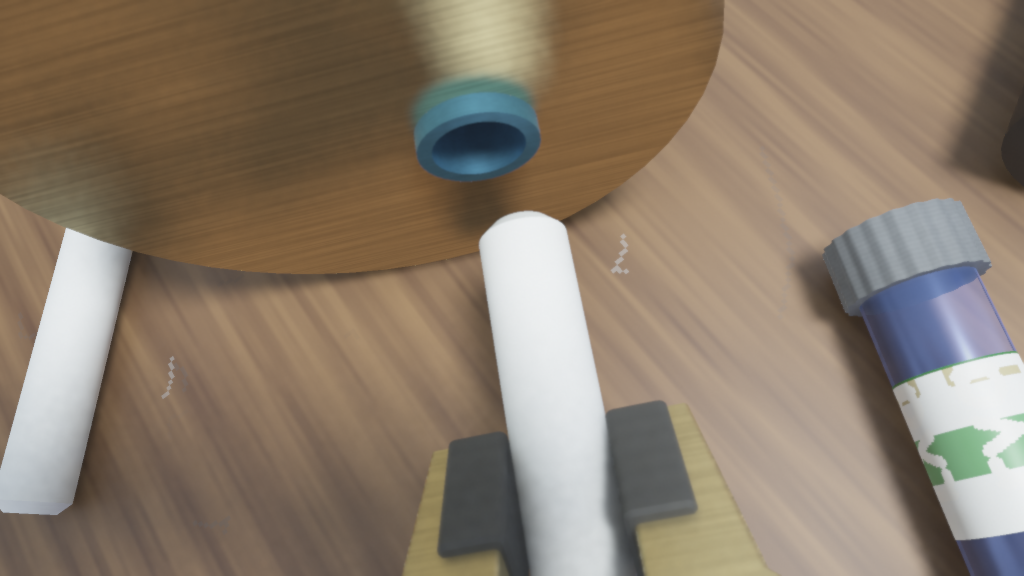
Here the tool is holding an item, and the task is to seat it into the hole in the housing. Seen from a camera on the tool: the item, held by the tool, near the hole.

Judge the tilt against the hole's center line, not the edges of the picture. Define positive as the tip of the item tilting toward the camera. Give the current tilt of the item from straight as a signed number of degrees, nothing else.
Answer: -2

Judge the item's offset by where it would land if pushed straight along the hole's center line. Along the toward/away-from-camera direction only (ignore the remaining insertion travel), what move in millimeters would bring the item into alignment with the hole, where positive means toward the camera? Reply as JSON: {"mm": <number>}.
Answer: {"mm": 9.0}

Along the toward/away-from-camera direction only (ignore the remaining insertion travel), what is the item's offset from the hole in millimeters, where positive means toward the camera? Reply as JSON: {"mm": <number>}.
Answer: {"mm": -9.0}

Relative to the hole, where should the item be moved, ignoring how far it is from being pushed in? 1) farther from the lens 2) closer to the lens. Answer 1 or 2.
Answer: 2

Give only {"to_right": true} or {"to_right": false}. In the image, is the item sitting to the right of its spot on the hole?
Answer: {"to_right": true}

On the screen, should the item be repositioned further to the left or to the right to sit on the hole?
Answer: It should be repositioned further to the left.

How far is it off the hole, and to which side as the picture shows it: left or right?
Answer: 3.6 mm to the right
